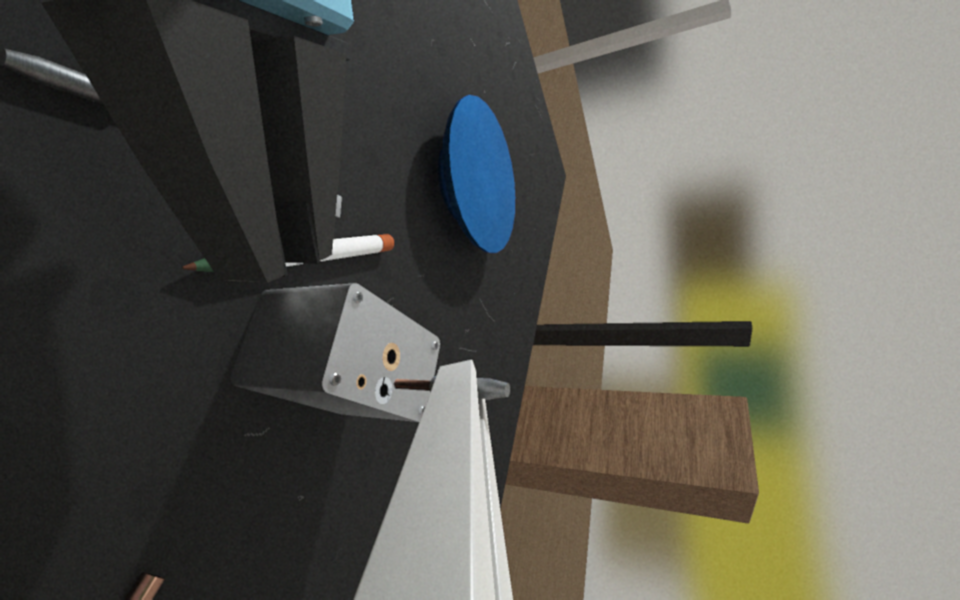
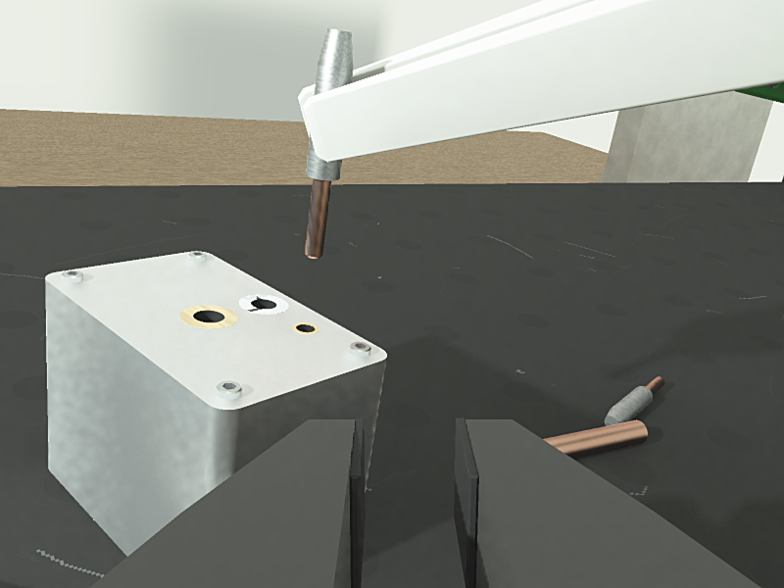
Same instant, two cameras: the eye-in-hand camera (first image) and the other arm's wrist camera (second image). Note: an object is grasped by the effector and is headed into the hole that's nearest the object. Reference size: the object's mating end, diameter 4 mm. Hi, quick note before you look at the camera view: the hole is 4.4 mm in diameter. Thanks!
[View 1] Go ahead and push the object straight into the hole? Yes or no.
Yes. It's lined up and straight, so guide it straight in.
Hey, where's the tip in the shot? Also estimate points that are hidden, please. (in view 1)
(395, 383)
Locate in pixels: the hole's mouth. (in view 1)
(361, 381)
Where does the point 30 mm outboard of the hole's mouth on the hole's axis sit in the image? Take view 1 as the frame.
(422, 385)
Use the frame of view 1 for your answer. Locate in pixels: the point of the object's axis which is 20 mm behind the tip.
(439, 386)
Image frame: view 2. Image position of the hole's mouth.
(305, 328)
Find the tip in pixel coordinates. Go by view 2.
(313, 256)
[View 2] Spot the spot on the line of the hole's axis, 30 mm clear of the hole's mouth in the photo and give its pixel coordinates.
(320, 201)
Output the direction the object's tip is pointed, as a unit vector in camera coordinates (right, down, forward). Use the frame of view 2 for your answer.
[-0.14, 0.92, 0.36]
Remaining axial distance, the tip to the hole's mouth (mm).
17.4 mm
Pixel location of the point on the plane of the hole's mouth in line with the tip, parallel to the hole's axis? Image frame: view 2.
(305, 328)
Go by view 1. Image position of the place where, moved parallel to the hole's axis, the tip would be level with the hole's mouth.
(361, 381)
